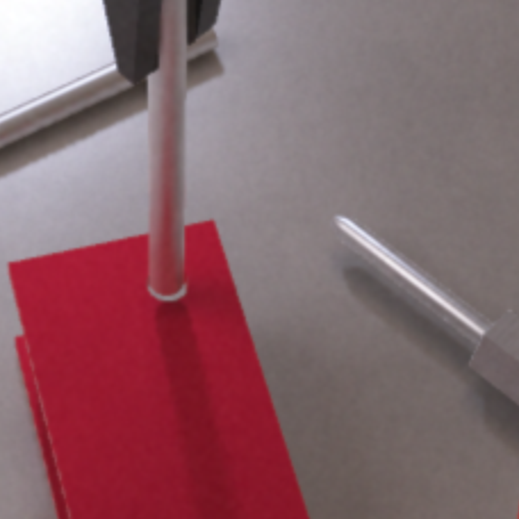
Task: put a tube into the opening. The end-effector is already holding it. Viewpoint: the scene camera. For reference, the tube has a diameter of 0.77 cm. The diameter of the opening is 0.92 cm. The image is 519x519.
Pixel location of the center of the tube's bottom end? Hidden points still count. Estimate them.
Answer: (166, 281)

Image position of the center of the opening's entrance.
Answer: (167, 282)

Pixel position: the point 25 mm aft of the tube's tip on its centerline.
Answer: (166, 210)

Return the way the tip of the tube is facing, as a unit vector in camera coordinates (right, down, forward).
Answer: [0.03, 0.73, 0.69]

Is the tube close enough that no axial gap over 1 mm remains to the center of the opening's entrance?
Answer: no

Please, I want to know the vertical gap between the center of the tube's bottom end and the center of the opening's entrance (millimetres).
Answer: 4

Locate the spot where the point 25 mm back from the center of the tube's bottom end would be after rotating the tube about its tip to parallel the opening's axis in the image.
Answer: (165, 214)

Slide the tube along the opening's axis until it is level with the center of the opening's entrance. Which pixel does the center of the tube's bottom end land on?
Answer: (166, 292)

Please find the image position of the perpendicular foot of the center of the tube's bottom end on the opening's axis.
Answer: (167, 271)

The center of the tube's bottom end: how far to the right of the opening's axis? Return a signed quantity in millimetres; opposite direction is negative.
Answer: 0

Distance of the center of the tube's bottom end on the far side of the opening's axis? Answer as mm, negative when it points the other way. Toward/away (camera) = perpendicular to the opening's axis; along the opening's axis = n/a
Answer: -2

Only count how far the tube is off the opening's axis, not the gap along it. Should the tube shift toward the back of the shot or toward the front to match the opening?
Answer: Toward the back

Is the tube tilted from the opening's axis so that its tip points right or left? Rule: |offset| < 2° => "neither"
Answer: neither

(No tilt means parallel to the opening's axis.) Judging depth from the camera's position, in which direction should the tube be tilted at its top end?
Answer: Toward the camera's position

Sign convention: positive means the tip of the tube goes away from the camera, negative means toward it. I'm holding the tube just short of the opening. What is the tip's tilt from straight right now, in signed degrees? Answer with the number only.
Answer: -3
